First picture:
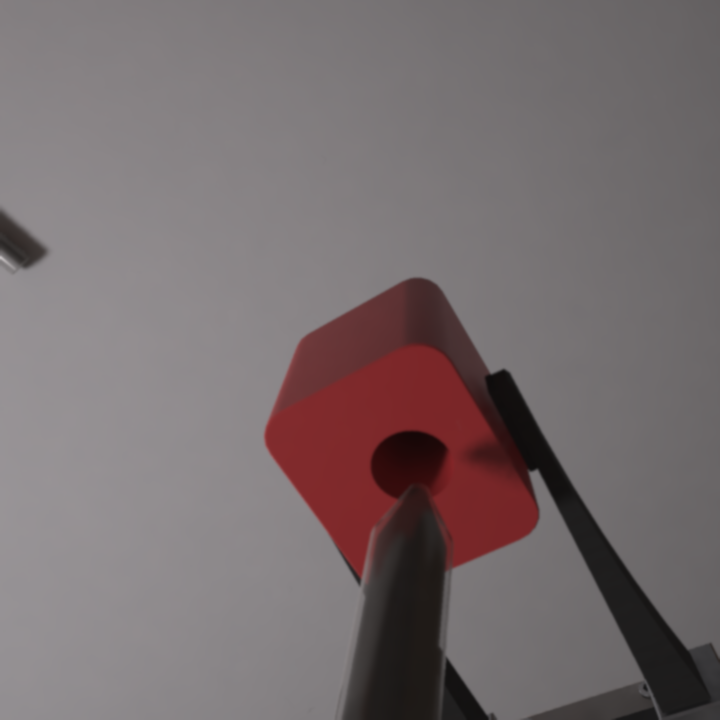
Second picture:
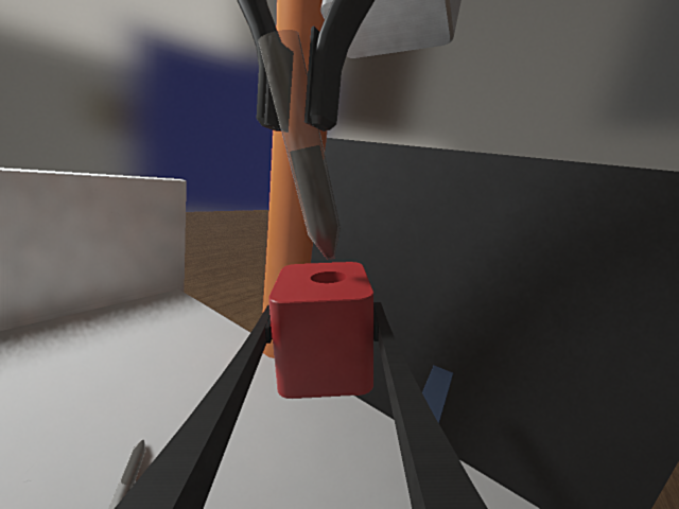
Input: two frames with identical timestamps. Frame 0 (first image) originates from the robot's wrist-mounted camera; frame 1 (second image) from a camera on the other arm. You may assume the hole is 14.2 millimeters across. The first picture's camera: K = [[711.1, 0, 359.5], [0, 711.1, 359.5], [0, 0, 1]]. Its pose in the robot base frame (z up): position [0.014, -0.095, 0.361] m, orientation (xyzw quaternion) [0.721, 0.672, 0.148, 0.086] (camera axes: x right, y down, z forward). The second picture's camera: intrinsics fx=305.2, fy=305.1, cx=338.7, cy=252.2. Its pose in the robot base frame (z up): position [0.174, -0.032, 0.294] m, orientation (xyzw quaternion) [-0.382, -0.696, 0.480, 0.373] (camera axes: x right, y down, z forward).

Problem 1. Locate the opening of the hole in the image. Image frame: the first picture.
(411,466)

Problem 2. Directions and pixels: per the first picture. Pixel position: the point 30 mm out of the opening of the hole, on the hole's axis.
(412,587)

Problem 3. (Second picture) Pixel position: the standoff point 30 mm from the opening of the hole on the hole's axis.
(325,199)

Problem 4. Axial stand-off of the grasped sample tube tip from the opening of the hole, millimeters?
7.7 mm

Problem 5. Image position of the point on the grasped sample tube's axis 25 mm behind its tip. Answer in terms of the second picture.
(315,194)

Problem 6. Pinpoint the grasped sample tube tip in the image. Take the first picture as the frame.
(419,490)

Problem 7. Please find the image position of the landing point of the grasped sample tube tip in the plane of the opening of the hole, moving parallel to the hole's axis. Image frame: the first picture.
(418,464)

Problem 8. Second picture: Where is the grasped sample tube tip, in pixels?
(330,258)

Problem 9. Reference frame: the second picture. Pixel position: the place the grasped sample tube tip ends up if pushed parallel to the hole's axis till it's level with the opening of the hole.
(331,277)

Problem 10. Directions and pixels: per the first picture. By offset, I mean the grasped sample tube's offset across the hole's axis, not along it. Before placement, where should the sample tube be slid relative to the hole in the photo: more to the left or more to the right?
It should be slid more to the left.

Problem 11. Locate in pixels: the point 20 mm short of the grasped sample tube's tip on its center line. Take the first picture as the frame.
(405,592)

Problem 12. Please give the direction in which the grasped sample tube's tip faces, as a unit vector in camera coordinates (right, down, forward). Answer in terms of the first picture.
[0.17, -0.55, 0.82]

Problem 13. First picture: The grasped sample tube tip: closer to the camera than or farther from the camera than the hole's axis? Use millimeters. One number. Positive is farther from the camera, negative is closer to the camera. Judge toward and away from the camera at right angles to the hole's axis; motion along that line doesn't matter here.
-0.4

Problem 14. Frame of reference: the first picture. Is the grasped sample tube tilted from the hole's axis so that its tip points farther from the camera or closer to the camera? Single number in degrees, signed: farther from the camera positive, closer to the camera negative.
-10.5

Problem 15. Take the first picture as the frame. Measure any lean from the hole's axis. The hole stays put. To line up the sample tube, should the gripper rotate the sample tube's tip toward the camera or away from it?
Rotate the tip 10.5° away from the camera.

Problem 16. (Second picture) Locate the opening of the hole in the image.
(328,277)

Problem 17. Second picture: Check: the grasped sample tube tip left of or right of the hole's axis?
right
